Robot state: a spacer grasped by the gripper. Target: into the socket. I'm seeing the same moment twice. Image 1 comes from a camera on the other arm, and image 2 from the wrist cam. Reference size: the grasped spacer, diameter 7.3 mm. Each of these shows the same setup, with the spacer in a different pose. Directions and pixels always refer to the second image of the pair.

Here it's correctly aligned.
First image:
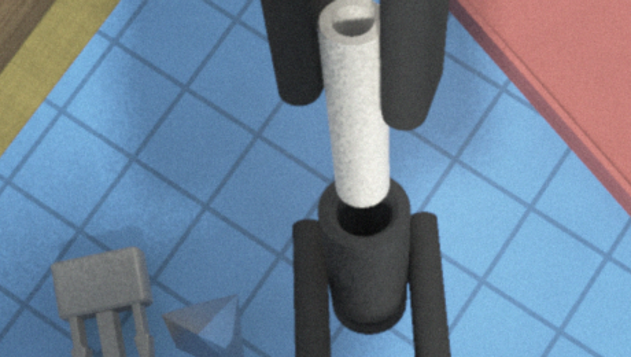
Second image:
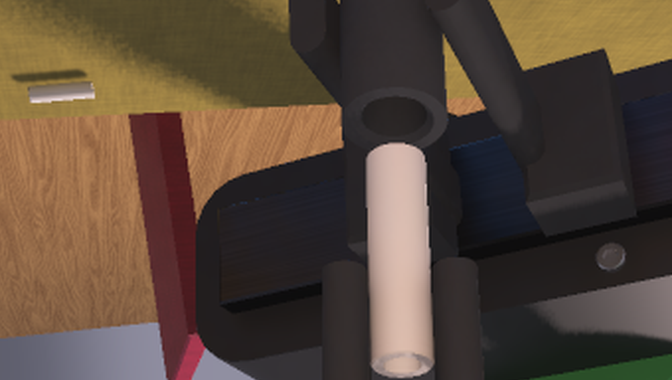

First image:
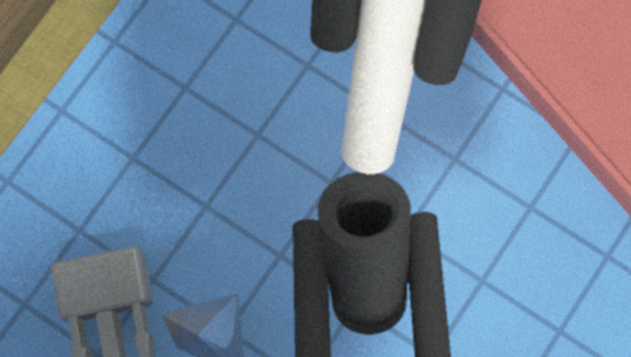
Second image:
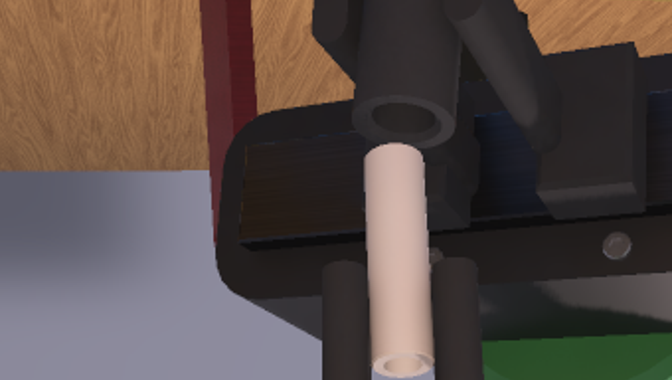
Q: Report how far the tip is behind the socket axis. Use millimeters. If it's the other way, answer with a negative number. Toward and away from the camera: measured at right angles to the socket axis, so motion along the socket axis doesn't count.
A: -4
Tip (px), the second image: [393, 161]
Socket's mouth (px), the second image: [403, 123]
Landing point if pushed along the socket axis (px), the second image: [398, 106]
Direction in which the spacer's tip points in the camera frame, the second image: [-0.04, -0.93, 0.37]

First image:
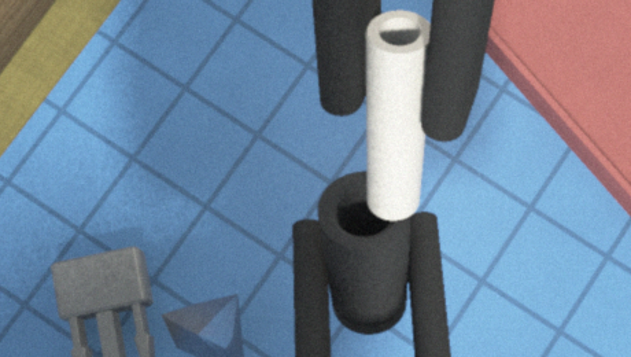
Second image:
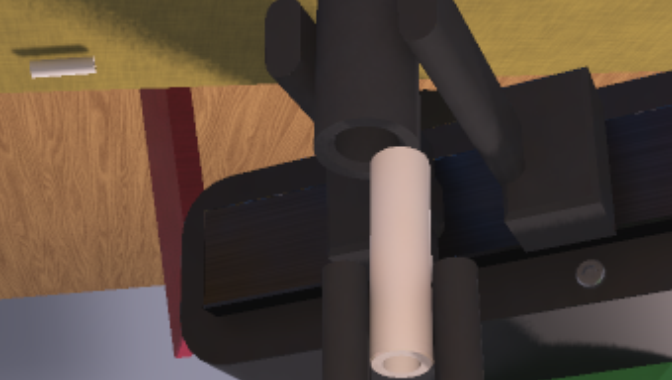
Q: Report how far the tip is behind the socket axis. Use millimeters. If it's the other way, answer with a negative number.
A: -1
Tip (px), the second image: [399, 165]
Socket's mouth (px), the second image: [367, 149]
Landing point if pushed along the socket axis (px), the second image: [399, 145]
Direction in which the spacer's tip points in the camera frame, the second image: [-0.01, -0.91, 0.41]

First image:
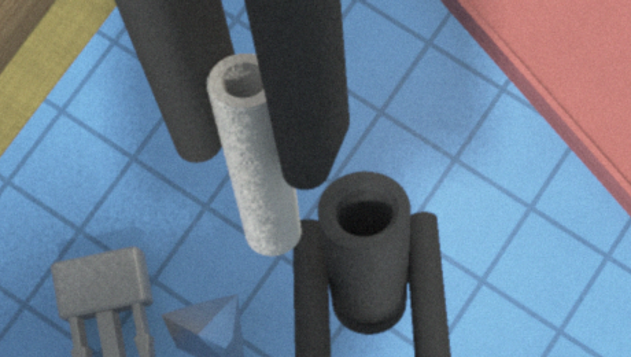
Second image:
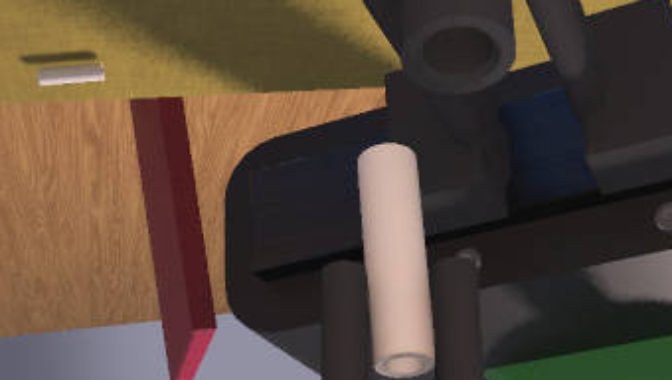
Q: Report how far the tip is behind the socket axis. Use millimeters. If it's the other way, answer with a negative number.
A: 11
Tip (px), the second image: [386, 161]
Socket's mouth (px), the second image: [458, 56]
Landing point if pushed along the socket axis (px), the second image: [385, 118]
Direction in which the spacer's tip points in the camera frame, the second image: [-0.08, -0.93, 0.37]

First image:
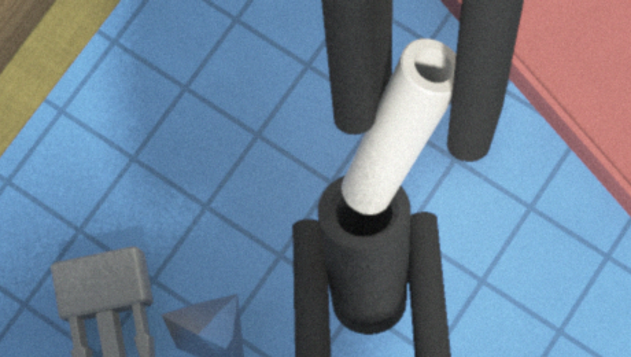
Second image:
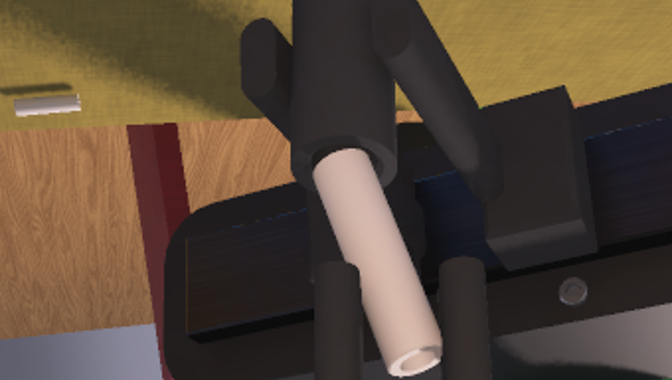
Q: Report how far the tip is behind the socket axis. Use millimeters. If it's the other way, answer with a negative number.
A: -2
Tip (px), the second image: [341, 168]
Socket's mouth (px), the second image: [344, 168]
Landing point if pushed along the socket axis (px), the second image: [341, 158]
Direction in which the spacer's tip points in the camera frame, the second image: [-0.34, -0.88, 0.34]
